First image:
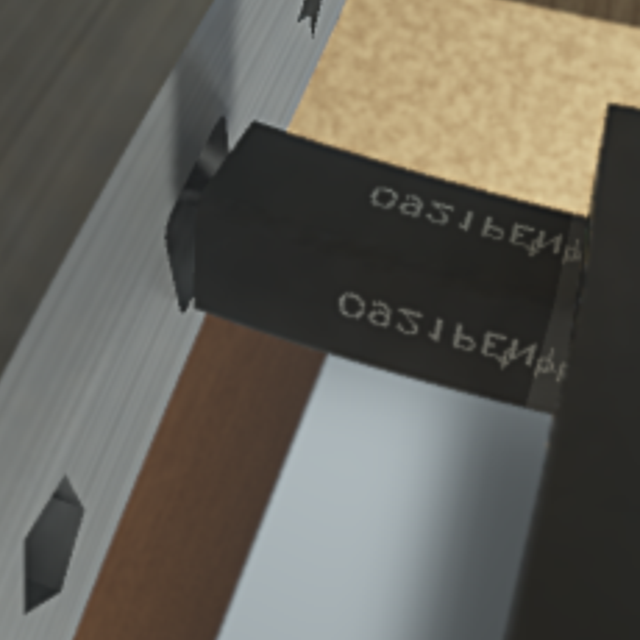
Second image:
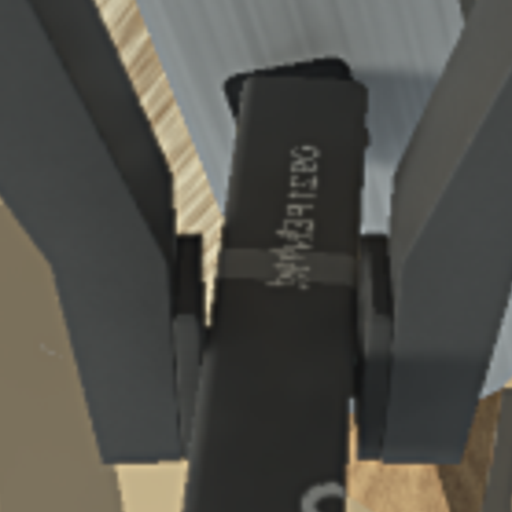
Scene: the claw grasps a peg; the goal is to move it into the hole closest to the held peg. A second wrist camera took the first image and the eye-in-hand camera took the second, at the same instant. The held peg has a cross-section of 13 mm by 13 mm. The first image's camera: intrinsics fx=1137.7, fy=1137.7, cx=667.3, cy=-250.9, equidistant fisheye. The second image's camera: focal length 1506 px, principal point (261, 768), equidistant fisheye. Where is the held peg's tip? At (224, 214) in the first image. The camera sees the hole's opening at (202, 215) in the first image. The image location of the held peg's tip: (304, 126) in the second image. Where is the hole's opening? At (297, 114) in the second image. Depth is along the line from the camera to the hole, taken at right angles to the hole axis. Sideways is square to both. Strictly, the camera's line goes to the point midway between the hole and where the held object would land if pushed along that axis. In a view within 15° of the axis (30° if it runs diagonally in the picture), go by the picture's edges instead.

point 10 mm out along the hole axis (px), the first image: (314, 248)
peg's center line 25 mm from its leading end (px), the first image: (514, 301)
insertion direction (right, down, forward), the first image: [-0.98, -0.21, -0.02]
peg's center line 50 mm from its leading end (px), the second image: (270, 480)
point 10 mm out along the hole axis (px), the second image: (295, 171)
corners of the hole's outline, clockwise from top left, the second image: (218, 77), (345, 53), (374, 150), (253, 171)
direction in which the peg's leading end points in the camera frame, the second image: [0.08, -0.88, 0.47]
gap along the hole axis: 1.9 mm
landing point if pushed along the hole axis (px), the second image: (304, 115)
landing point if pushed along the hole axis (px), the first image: (202, 207)
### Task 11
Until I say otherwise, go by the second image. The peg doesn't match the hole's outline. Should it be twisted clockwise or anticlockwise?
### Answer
anticlockwise
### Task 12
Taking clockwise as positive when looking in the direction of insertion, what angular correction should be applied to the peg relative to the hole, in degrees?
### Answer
-15°
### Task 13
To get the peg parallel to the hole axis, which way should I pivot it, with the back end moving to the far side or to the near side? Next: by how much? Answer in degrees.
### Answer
far side, 1°
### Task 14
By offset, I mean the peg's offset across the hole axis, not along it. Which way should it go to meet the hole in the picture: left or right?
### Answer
Left
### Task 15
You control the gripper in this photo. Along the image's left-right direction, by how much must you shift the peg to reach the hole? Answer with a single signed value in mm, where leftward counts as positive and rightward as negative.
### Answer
+0.8 mm
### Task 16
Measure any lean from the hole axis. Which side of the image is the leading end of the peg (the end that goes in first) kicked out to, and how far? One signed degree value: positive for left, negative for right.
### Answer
-2°
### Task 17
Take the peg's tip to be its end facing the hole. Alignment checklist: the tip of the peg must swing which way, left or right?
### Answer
left
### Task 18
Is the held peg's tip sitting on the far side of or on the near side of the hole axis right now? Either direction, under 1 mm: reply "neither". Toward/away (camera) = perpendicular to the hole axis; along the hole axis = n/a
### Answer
neither
